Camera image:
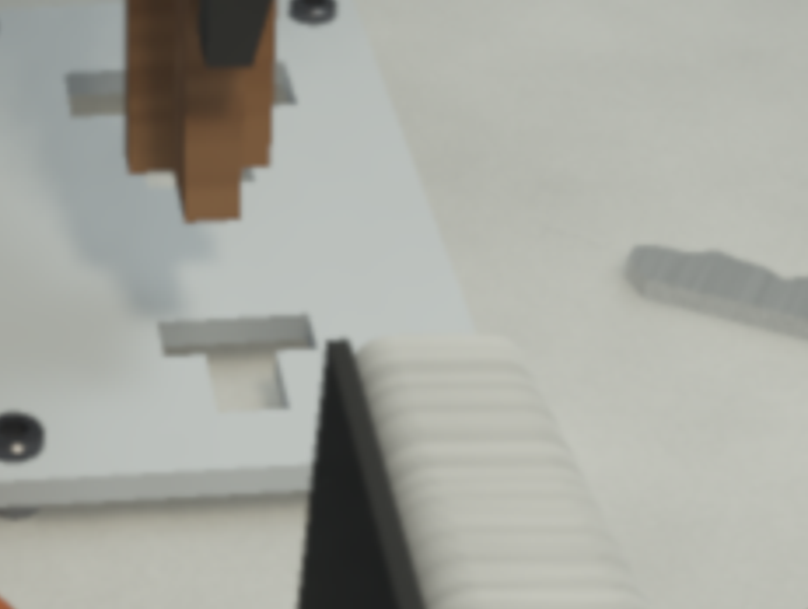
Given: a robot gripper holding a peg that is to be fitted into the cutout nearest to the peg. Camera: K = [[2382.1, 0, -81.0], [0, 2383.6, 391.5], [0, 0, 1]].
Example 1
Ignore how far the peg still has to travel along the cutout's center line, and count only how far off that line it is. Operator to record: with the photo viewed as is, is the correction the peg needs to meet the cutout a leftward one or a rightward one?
Rightward
